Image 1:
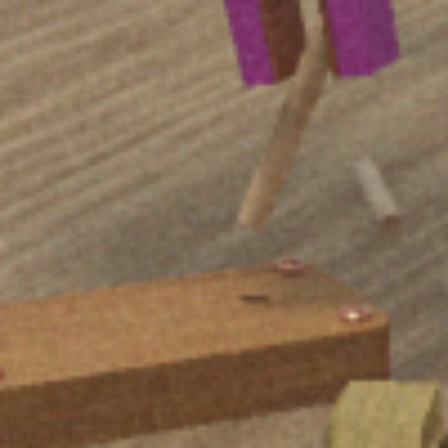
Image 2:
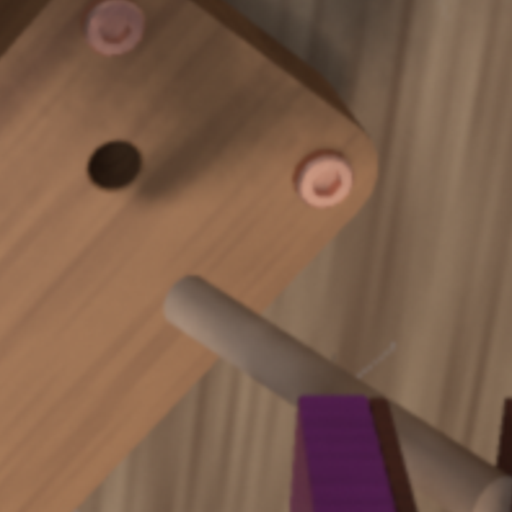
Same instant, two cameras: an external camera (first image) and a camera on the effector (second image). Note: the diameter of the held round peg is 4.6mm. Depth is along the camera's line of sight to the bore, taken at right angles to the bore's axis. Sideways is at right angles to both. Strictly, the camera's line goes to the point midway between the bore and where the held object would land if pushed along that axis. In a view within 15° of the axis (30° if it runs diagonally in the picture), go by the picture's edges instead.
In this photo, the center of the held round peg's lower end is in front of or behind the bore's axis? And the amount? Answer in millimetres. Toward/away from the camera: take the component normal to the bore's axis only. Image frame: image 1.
in front, 5.9 mm
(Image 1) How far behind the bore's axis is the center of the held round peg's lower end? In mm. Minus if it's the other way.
-5.9
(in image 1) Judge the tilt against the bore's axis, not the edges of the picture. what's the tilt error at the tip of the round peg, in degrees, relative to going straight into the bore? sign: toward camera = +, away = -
-11°
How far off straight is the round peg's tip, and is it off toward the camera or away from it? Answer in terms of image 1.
11°, away from the camera
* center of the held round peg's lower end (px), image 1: [251, 222]
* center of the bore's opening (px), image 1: [255, 298]
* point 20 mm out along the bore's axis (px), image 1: [250, 175]
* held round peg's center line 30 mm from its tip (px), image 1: [319, 55]
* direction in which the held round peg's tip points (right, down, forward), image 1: [-0.38, 0.76, 0.52]
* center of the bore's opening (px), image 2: [115, 166]
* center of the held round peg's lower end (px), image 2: [185, 299]
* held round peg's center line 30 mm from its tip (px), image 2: [443, 470]
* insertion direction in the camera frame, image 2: [-0.18, -0.47, 0.86]
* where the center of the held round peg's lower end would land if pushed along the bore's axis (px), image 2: [143, 216]
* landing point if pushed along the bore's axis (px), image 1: [254, 310]
